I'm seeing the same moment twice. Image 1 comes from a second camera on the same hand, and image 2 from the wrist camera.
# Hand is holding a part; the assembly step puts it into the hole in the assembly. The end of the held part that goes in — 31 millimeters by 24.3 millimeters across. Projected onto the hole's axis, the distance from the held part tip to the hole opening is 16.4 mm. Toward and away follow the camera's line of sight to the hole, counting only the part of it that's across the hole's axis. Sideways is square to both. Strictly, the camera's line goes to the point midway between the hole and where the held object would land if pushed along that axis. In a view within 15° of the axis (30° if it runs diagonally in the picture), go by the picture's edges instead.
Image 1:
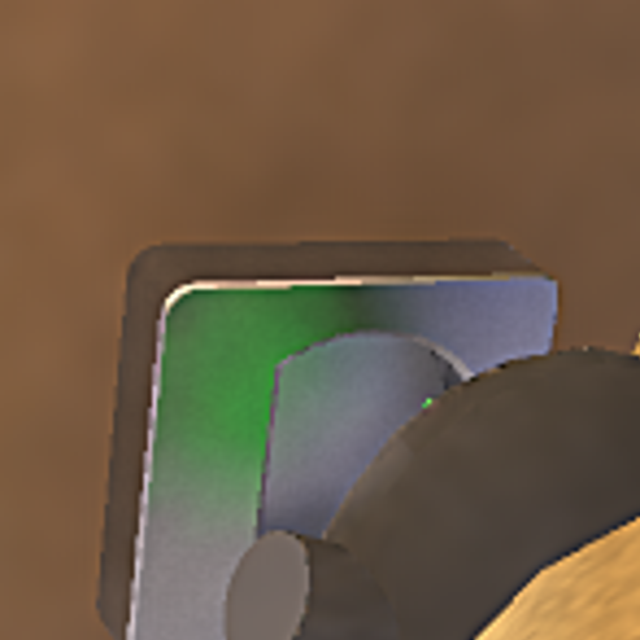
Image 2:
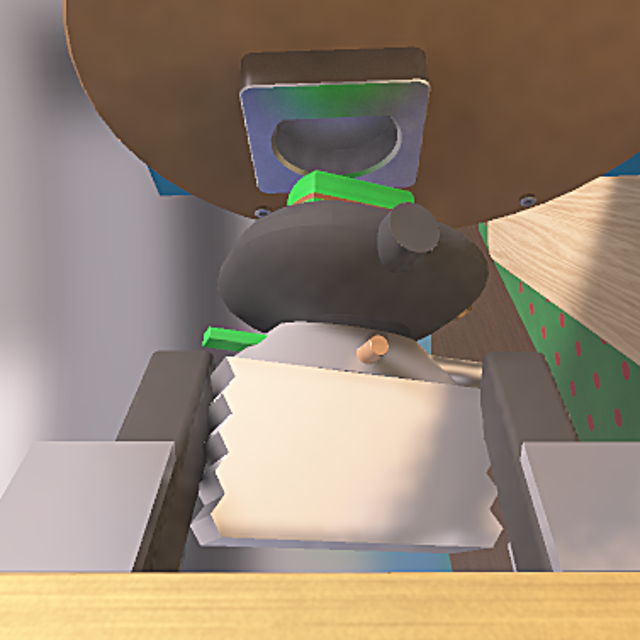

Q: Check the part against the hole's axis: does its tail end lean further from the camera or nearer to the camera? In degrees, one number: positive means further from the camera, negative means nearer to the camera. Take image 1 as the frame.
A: 4

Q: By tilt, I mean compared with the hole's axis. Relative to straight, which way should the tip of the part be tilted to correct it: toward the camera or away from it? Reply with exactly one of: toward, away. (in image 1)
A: away

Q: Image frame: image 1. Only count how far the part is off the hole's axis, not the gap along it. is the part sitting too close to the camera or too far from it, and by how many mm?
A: too close to the camera, 1.3 mm

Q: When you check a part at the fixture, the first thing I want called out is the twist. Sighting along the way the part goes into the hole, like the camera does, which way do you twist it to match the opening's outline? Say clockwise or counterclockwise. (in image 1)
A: counterclockwise

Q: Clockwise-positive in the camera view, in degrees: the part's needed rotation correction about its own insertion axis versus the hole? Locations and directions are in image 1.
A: -22°
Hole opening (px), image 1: (351, 474)
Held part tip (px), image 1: (431, 522)
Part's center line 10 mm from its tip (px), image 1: (479, 576)
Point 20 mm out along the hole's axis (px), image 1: (433, 566)
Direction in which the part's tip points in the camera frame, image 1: [-0.57, -0.46, 0.68]
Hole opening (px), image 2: (336, 142)
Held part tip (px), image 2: (351, 198)
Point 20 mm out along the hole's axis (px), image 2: (340, 208)
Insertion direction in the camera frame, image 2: [-0.06, -0.84, 0.53]
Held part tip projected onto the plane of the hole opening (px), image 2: (347, 145)
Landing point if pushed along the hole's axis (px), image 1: (365, 449)
